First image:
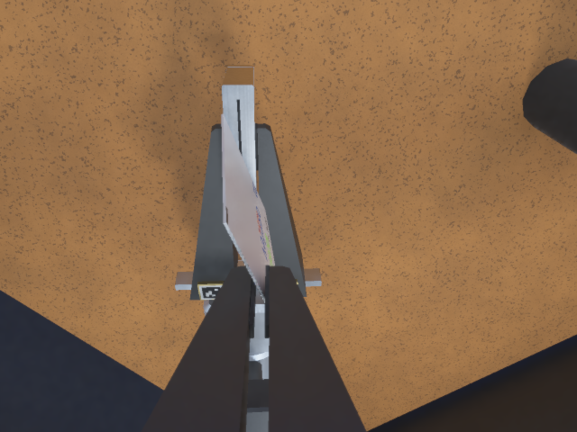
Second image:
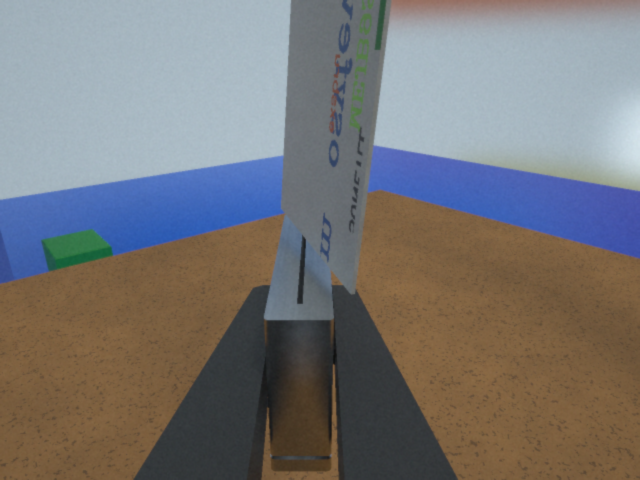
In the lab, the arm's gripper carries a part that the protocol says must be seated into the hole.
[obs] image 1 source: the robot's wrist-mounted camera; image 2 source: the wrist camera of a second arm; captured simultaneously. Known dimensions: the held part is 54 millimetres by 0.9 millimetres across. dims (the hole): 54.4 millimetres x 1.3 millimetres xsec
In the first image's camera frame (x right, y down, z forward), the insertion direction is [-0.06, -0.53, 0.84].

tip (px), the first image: (244, 165)
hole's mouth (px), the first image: (240, 156)
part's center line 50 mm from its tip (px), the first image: (252, 224)
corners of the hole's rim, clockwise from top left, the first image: (236, 101), (239, 101), (244, 203), (241, 203)
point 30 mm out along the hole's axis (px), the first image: (238, 185)
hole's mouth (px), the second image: (303, 253)
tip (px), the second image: (310, 243)
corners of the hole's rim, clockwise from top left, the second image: (303, 221), (307, 221), (302, 301), (296, 301)
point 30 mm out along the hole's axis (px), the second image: (301, 138)
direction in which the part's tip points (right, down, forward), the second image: [-0.08, 0.92, 0.39]
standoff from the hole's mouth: 4.1 mm
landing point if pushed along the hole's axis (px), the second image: (310, 258)
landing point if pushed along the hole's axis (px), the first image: (245, 161)

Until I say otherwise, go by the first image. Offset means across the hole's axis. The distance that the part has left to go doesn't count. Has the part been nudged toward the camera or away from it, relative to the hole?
Away from it

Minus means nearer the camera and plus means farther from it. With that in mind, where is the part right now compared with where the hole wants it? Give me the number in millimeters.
+2.8 mm

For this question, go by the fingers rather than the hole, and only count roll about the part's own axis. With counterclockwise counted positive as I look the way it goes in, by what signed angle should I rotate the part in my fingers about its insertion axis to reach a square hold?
-19°

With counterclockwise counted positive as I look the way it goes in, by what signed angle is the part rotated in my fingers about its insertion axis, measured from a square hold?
19°

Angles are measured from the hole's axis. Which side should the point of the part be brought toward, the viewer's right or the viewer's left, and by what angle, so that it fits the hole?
The viewer's right, 4°

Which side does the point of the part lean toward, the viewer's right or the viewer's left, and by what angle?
The viewer's left, 4°

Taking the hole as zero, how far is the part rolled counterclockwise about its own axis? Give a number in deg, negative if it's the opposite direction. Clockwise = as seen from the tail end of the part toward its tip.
19

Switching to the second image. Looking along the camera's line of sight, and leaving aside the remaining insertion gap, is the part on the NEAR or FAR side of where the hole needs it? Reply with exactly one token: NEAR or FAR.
NEAR

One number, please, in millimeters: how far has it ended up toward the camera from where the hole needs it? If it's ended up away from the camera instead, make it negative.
+3.1 mm
